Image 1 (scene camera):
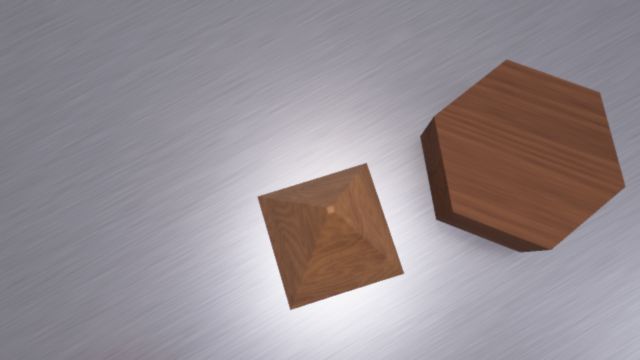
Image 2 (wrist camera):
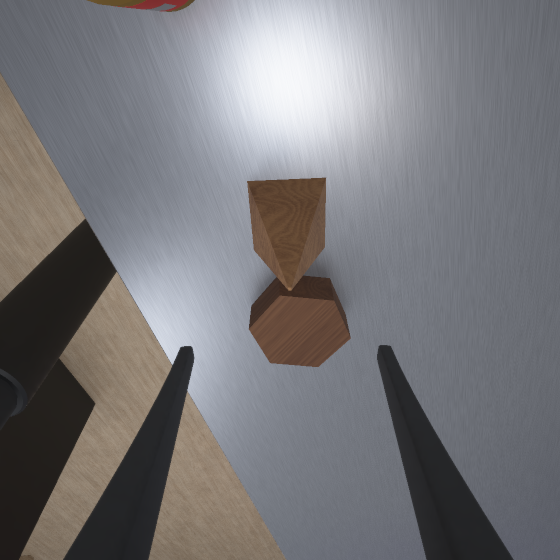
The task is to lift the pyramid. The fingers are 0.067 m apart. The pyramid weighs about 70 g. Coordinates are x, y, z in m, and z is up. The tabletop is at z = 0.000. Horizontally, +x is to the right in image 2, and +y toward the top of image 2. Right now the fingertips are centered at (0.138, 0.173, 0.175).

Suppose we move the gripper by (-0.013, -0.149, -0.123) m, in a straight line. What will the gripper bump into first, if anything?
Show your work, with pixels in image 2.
Path of the gripper's tip: (285, 352) to (267, 376)
Height above the table: 0.175 m to 0.052 m
Nothing is in the way.
Answer: Nothing

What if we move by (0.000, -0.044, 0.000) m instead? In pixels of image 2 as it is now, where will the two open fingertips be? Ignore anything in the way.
(206, 426) and (363, 426)

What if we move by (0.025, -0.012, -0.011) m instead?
(265, 353) and (430, 352)

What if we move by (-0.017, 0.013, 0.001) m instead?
(138, 327) and (332, 326)

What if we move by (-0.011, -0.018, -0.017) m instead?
(179, 353) and (336, 353)
